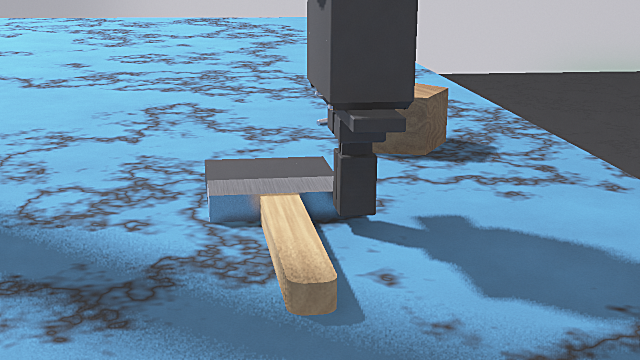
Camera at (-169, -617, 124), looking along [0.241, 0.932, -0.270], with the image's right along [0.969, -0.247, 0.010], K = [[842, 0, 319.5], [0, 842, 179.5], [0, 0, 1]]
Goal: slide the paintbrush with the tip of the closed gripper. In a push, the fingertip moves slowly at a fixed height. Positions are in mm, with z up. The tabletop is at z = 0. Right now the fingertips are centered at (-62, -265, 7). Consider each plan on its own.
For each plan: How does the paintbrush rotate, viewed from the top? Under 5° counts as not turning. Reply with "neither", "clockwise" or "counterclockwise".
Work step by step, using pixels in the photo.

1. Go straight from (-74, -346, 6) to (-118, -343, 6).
Center of mass: (278, 203)
Path: (386, 280) to (265, 288)
Looking along the push, its line passes 99 mm left of the center of mass.
Pushing on the left turns it clockwise.
Answer: clockwise

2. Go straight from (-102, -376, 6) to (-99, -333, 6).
Center of mass: (278, 203)
Path: (334, 322) to (311, 273)
Looking along the push, its line passes 1 mm right of the center of mass.
That leaves almost no lever to turn it.
Answer: neither

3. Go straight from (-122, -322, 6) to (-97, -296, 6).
Center of mass: (278, 203)
Path: (245, 267) to (295, 239)
Looking along the push, its line passes 33 mm right of the center of mass.
Pushing on the right turns it counterclockwise.
Answer: counterclockwise

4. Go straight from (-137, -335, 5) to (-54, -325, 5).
Center of mass: (278, 203)
Path: (210, 286) to (417, 257)
Looking along the push, its line passes 84 mm right of the center of mass.
Pushing on the right turns it counterclockwise.
Answer: counterclockwise

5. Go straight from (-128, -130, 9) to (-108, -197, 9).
Center of mass: (278, 203)
Path: (181, 146) to (232, 173)
The line of the push goes through the center of mass.
That leaves almost no lever to turn it.
Answer: neither

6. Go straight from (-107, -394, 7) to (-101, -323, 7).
Center of mass: (278, 203)
Path: (333, 345) to (300, 261)
The line of the push goes through the center of mass.
That leaves almost no lever to turn it.
Answer: neither

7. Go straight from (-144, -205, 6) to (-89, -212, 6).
Center of mass: (278, 203)
Path: (163, 187) to (273, 184)
Looking along the push, its line passes 34 mm left of the center of mass.
Pushing on the left turns it clockwise.
Answer: clockwise

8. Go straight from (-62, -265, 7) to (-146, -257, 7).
Center of mass: (278, 203)
Path: (353, 209) to (168, 217)
Looking along the push, its line passes 17 mm left of the center of mass.
Pushing on the left turns it clockwise.
Answer: clockwise
